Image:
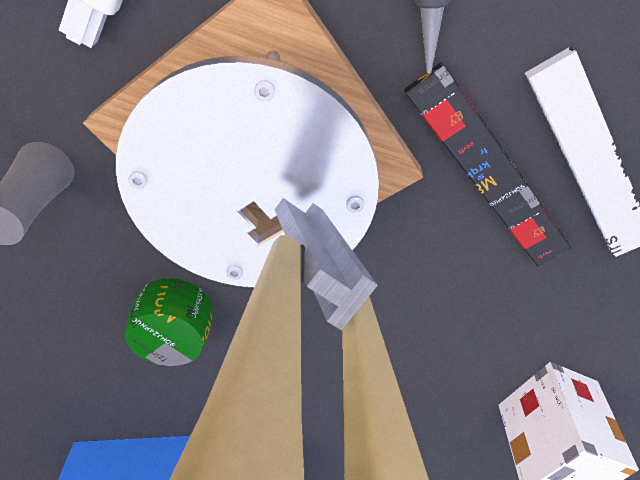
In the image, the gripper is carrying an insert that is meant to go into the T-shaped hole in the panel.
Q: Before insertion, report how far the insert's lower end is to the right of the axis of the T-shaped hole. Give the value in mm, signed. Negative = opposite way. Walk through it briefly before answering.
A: Tip at (294,214), T-shaped hole at (260,221)
Gap along the axis ≈ 9.6 mm
Pushed straight in, it lands at (296,199)
Its miss has a component of 32.6 px to the right
Scale that way ≈ 2.74 px/mm
Offset = 32.6 / 2.74 = 11.9 mm
So: 11.9
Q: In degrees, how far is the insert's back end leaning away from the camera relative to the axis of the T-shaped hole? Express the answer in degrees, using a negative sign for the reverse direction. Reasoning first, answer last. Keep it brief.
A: Tip at (294,214)
50 mm back along its center line: (323,267)
If it were straight, that would be at (284,318)
The difference has a component of 46.5 px nearer to the camera
At about 2.74 px/mm, that's 46.5 / 2.74 = 17.0 mm
Its back end leans asin(17.0 / 50) = 20° that way, so its tip points further from the camera
So: -20
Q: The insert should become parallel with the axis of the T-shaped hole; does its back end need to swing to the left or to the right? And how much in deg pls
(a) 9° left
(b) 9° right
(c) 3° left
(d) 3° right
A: a
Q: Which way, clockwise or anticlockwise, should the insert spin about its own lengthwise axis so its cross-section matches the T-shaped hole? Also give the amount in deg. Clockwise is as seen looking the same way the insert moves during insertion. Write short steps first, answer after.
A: Across its tip, its midline runs from (282,230) to (307,198)
Matched to the T-shaped hole, that would run from (279,227) to (310,201)
So it's rolled about 15° anticlockwise
So: Clockwise, 15°
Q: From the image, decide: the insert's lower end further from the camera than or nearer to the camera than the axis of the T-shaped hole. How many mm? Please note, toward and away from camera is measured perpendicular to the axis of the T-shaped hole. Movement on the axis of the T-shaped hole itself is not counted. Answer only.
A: Nearer, 12.3 mm
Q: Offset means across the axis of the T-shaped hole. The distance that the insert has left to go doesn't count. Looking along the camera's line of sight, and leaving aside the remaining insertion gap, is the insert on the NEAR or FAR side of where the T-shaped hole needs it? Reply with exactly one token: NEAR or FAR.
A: NEAR
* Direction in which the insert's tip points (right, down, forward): [-0.19, -0.32, 0.93]
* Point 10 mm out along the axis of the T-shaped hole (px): (257,238)
